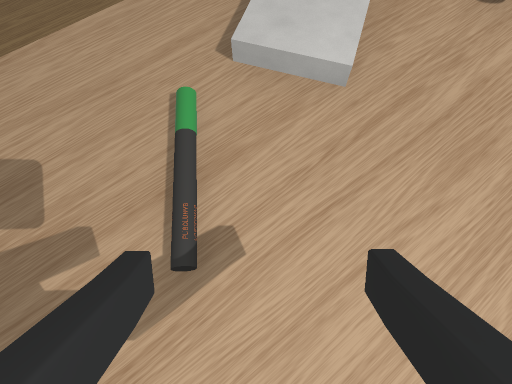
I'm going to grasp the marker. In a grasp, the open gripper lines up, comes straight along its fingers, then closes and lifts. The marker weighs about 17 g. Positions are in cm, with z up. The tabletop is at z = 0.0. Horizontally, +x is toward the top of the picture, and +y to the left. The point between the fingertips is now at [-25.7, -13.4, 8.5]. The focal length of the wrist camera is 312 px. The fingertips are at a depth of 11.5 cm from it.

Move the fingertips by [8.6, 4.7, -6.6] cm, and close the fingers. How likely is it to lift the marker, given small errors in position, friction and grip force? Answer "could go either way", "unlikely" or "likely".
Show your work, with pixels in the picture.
Open fingertips: [131, 162] and [247, 161]
Their height above the table: 1.9 cm
Way in: clear.
The fingers overlap it by 0.4 cm from their tips.
They meet a corner or a slope.
That's too steep for friction to hold.
Answer: unlikely
